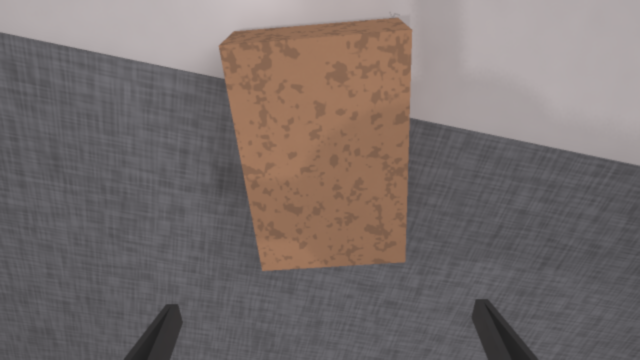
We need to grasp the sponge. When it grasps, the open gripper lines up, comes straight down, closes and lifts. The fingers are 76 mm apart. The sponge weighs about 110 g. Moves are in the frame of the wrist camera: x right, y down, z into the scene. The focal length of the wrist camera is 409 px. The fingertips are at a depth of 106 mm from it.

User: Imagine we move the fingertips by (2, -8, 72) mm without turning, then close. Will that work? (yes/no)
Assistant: yes

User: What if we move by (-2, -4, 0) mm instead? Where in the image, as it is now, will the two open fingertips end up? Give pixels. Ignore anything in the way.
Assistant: (173, 299) and (466, 294)

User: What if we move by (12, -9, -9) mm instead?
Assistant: (217, 285) and (537, 280)

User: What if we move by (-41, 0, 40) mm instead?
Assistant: (105, 276) and (317, 273)

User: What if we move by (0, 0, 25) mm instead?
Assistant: (206, 288) and (444, 284)

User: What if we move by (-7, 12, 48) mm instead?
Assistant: (205, 304) and (406, 300)

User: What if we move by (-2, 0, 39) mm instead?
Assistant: (211, 277) and (425, 273)
